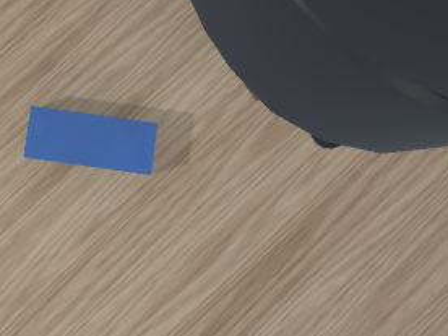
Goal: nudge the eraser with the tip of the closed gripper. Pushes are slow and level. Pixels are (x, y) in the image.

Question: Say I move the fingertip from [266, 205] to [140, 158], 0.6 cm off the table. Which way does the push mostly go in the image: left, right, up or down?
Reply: left

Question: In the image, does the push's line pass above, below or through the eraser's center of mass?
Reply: Through it

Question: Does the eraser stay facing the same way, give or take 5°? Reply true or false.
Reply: true
